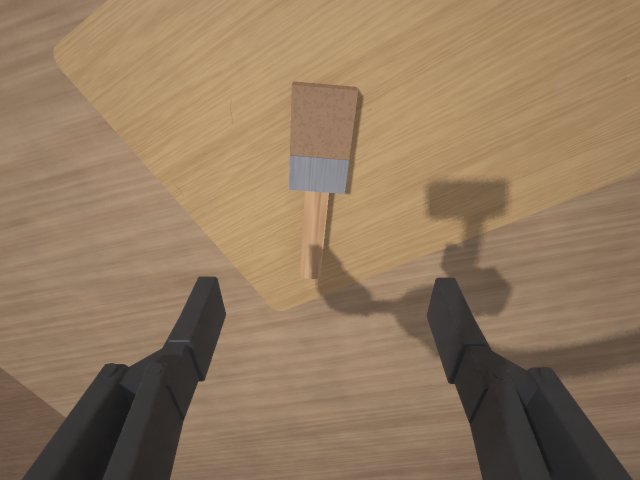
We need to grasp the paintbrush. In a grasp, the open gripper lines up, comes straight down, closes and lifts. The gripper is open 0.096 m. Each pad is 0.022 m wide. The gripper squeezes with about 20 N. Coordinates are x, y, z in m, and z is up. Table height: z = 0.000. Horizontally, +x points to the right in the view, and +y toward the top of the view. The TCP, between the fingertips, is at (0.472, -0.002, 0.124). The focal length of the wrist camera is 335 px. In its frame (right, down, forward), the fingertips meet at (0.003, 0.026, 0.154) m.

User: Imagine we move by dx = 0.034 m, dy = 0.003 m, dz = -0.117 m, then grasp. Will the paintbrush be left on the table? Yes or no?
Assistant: Yes

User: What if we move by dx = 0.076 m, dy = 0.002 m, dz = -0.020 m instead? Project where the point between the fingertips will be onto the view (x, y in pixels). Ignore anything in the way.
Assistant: (475, 267)

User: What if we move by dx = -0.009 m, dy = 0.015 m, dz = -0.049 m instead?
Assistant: (310, 215)
